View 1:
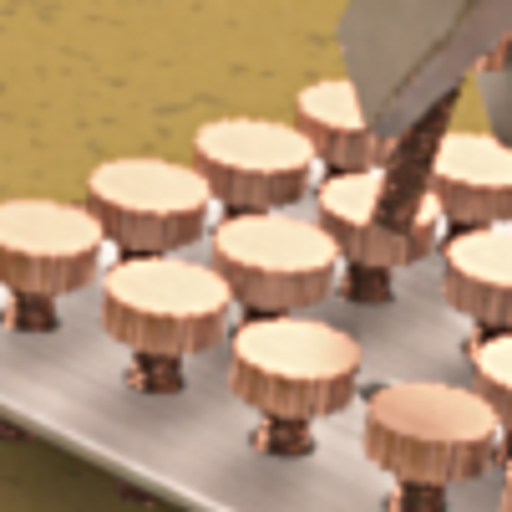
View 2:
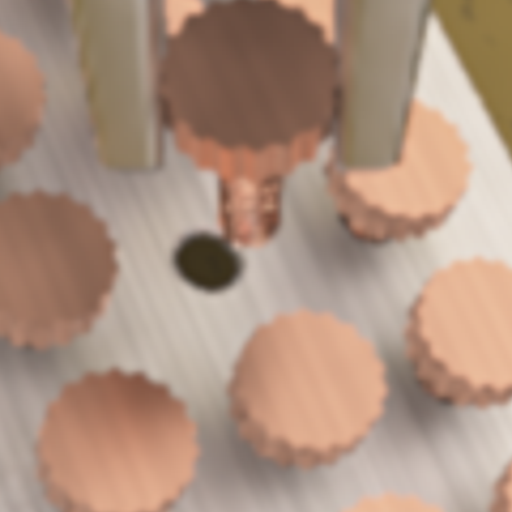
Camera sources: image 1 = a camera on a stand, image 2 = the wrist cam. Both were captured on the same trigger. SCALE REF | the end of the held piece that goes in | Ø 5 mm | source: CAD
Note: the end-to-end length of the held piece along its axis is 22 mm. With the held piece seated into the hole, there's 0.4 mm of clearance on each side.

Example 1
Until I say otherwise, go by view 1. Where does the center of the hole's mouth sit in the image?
(390, 394)
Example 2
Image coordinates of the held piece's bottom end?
(389, 228)
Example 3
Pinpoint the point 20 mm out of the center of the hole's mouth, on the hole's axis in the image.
(422, 203)
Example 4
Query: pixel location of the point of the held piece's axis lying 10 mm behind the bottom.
(422, 129)
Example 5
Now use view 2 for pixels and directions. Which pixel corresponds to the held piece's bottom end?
(249, 221)
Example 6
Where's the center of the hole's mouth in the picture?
(208, 259)
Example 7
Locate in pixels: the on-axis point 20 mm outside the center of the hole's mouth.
(258, 136)
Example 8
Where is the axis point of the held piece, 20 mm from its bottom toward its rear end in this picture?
(249, 88)
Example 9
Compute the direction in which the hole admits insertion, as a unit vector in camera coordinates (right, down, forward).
[-0.21, 0.43, 0.88]
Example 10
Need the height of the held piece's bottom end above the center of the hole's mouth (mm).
15.3 mm
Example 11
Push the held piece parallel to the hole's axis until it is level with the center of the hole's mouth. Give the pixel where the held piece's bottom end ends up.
(211, 307)
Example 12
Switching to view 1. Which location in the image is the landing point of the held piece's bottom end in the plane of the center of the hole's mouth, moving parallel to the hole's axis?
(365, 373)
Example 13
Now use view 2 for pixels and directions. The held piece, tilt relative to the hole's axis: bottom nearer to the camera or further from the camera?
Further
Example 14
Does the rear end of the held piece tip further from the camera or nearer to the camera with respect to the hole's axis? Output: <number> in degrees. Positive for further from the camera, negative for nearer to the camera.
-7.4
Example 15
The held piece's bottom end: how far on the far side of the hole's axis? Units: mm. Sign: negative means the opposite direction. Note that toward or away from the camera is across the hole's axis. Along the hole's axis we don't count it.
-4.3
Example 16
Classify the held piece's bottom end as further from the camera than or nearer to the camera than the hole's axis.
Nearer
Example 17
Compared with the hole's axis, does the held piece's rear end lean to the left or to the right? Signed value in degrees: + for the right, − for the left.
-10.3
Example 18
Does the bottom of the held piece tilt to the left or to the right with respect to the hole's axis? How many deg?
Right, 10.3°
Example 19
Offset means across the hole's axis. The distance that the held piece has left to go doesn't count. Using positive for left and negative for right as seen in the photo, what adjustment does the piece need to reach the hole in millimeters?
+1.9 mm
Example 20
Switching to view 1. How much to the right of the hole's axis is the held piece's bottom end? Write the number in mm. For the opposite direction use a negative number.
-2.7
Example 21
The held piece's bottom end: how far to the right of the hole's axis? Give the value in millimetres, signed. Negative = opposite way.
-2.7
